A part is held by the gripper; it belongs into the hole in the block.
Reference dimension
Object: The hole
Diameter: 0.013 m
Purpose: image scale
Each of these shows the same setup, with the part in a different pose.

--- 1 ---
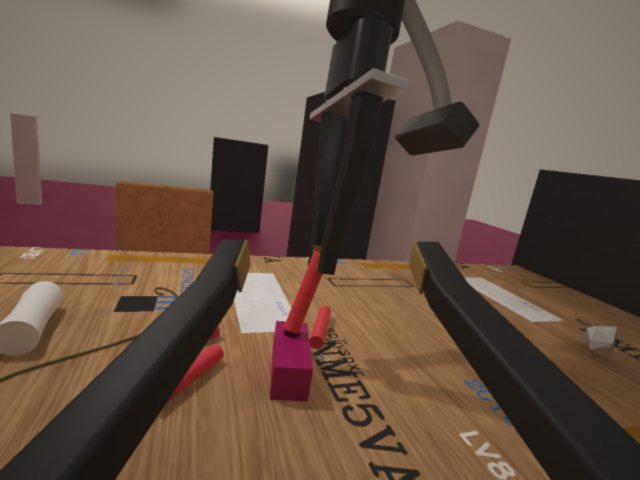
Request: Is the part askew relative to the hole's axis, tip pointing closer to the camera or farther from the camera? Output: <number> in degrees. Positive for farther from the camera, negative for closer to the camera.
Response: -14
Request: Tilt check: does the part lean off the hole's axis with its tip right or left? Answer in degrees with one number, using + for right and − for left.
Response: -14

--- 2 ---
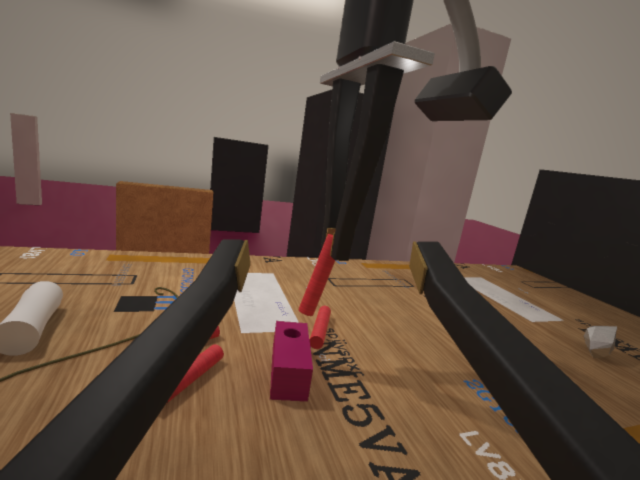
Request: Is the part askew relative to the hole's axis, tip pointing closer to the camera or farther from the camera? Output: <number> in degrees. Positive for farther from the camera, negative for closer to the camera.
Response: -4
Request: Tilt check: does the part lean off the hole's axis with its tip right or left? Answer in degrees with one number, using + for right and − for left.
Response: -13

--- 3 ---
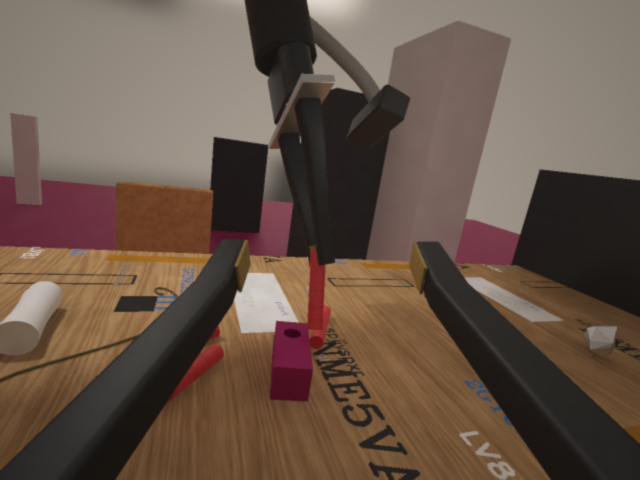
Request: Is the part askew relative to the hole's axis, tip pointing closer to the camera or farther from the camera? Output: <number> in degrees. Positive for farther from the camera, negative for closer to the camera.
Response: -24
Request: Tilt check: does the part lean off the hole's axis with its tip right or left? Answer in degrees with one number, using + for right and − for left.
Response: +6

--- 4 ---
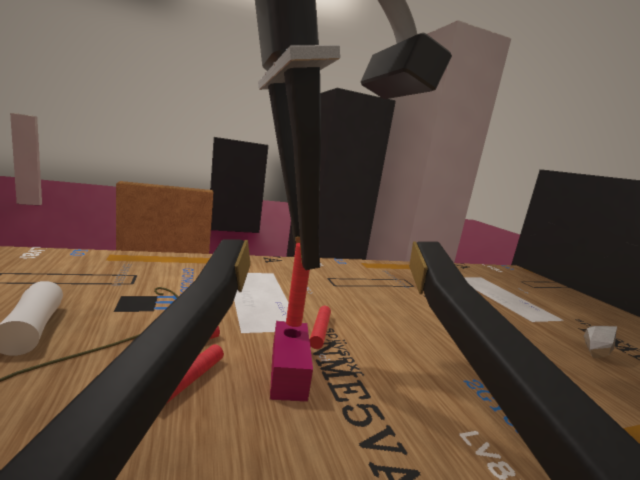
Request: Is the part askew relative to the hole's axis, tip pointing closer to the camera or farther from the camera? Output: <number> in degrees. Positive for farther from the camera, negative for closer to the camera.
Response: 0
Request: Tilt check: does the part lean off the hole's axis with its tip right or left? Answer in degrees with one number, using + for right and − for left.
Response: 0

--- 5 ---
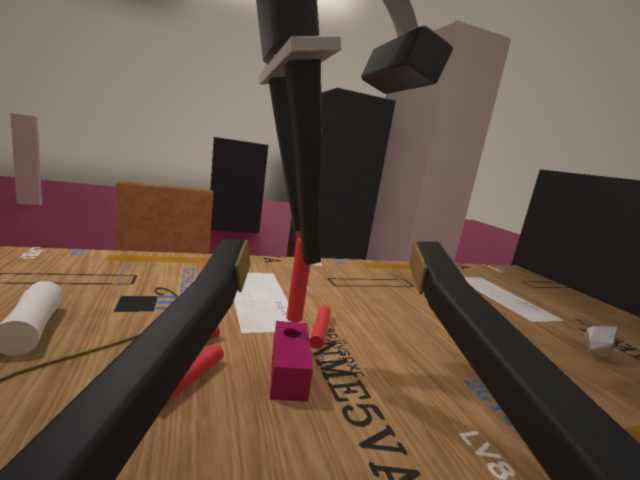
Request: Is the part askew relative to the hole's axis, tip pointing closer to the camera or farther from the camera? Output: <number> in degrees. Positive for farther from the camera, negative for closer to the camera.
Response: 0
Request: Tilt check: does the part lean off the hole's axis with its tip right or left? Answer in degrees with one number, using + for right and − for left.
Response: 0

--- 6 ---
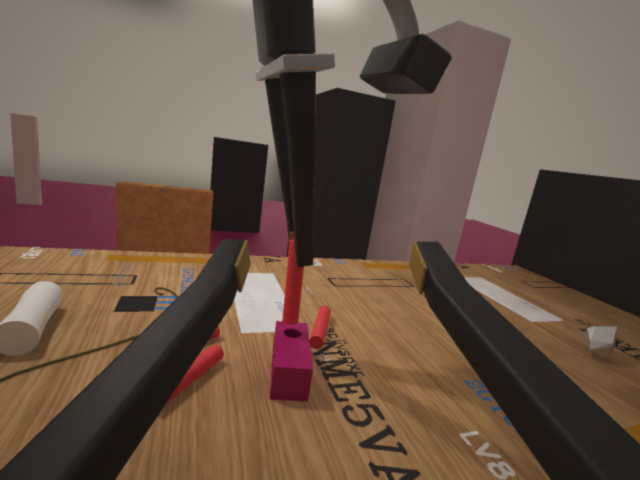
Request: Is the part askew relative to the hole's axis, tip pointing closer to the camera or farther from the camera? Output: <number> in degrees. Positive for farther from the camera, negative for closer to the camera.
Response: -7
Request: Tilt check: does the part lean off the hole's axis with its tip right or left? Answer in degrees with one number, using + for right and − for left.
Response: +2

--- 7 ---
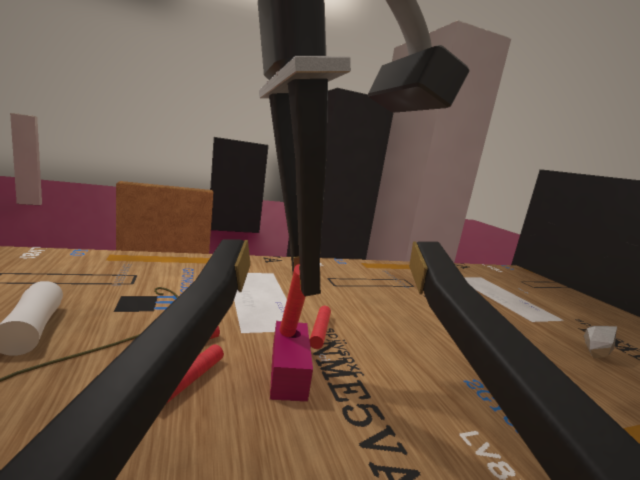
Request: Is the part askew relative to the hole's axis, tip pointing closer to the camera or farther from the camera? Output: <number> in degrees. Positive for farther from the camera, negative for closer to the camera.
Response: +21
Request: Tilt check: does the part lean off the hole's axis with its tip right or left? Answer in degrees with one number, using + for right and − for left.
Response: -5

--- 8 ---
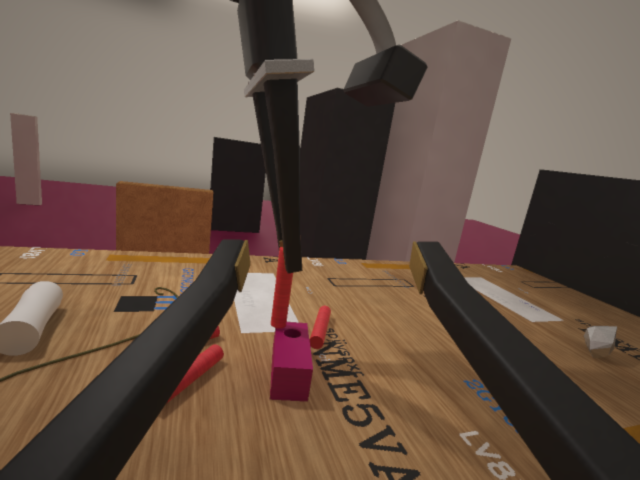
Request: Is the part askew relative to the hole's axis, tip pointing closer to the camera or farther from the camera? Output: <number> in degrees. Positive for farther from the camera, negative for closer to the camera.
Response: 0
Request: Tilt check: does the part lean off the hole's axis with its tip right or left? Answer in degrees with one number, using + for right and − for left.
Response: 0
